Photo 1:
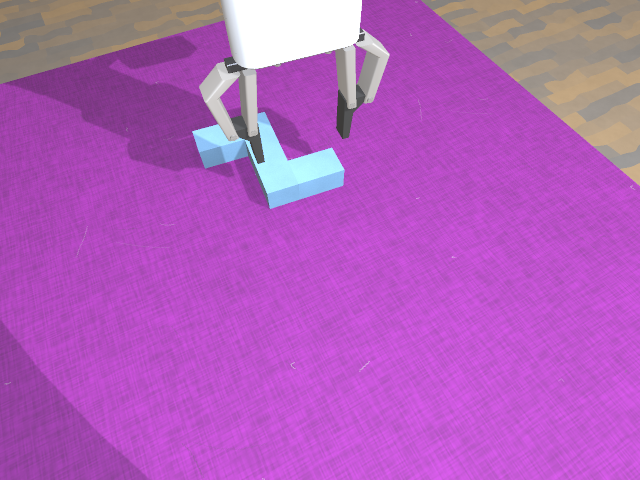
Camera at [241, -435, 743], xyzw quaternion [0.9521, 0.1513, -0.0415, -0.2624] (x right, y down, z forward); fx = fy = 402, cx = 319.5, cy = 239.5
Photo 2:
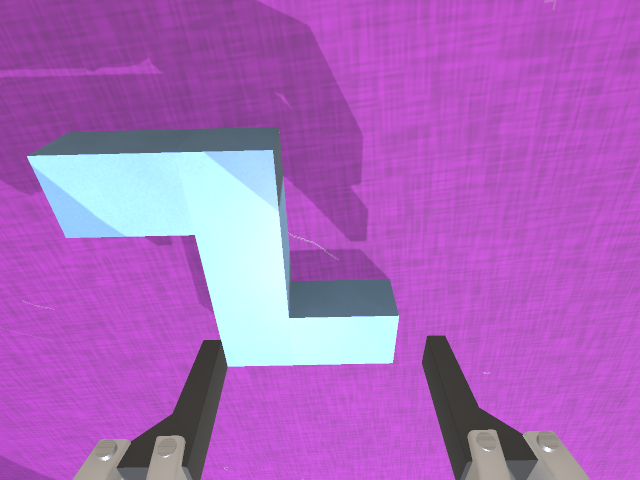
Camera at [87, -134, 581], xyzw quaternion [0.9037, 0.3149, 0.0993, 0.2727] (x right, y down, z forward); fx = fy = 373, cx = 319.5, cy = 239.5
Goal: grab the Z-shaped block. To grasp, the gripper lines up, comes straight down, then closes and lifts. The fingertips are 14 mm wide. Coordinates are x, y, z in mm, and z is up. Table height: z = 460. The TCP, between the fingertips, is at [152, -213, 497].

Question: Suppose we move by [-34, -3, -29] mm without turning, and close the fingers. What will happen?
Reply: It's held firmly, and lifts cleanly.

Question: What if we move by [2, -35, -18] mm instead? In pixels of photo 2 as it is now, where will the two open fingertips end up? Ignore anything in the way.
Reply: [194, 364] and [355, 361]
